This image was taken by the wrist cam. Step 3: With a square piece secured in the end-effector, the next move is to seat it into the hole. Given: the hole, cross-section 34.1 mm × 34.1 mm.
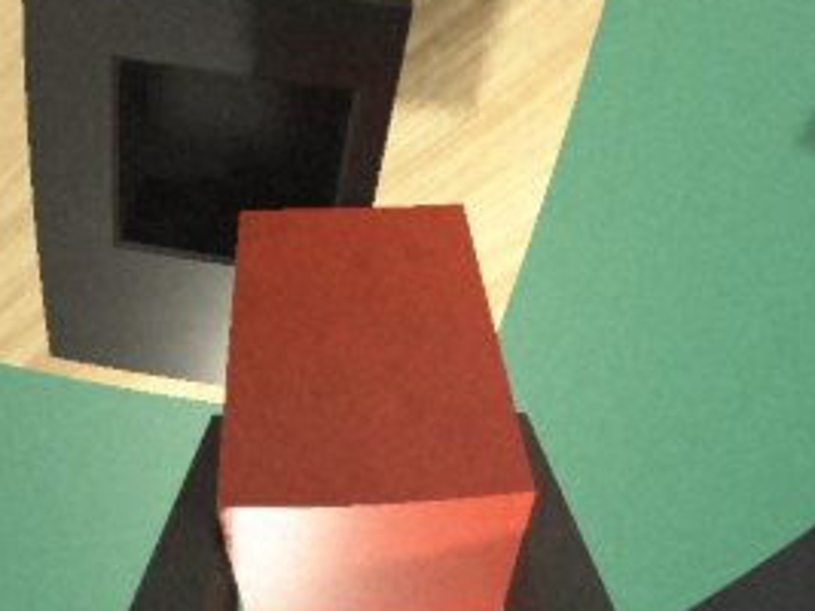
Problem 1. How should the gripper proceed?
Tilt the square piece's rear end 4 degrees left, pivoting on its leading end. Roll it 9 degrees clockwise, as seen from its rear end. Move the square piece 2.20 cm left and 1.78 cm toward the camera. Then slide it straight in.
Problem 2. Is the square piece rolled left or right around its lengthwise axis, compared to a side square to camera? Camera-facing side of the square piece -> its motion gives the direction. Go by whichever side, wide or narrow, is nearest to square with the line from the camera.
Right
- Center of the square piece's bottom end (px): (354, 289)
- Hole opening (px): (226, 176)
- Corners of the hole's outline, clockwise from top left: (118, 61), (353, 95), (323, 274), (118, 244)
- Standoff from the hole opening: 0.23 cm
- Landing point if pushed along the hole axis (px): (354, 279)
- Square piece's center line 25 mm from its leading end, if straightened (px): (352, 407)
